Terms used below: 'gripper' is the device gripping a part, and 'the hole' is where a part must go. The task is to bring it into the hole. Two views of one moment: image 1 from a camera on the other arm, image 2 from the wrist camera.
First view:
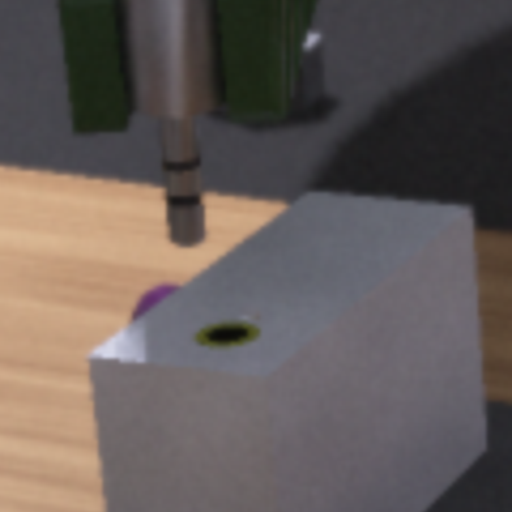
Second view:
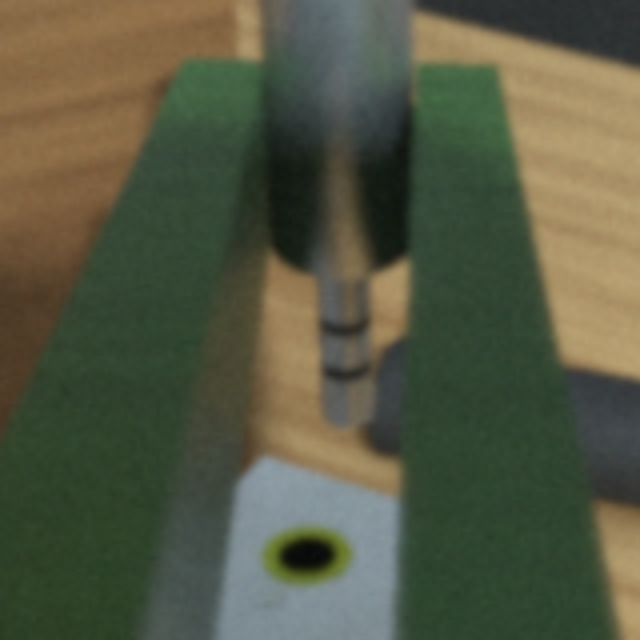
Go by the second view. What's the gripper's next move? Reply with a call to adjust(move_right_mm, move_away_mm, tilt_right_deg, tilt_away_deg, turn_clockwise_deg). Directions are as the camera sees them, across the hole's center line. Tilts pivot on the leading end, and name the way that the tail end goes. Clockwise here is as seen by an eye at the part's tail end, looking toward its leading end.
adjust(-2.9, -1.5, 1, 0, 0)
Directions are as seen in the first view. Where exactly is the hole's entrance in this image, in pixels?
(227, 334)
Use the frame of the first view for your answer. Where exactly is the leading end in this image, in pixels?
(187, 242)
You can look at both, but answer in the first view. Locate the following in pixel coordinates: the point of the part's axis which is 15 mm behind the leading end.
(175, 91)
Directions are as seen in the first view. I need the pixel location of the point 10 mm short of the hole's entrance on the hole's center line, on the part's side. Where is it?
(218, 237)
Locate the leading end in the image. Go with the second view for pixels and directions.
(347, 418)
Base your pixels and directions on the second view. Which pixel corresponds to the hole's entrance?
(307, 555)
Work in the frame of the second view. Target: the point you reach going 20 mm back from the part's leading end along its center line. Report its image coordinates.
(340, 158)
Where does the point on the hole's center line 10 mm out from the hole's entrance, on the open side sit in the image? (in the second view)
(304, 436)
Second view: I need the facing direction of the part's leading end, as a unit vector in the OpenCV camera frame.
[-0.03, 0.89, 0.45]
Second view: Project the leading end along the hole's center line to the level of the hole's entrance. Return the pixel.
(348, 539)
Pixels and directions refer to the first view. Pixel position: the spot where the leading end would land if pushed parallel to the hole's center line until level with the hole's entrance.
(197, 343)
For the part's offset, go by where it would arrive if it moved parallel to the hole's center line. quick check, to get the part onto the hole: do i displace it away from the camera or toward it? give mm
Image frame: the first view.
away from the camera, 2 mm
